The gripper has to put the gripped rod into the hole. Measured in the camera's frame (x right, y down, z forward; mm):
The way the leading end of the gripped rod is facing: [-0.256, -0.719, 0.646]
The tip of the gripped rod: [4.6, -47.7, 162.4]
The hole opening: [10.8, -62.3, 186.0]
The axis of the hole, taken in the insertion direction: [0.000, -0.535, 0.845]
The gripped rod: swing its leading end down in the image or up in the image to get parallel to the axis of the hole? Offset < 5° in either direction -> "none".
Down

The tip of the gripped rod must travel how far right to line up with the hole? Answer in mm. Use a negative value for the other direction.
+6.2

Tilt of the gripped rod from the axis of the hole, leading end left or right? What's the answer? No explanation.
Left

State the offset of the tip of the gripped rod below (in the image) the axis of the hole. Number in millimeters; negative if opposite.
-0.3
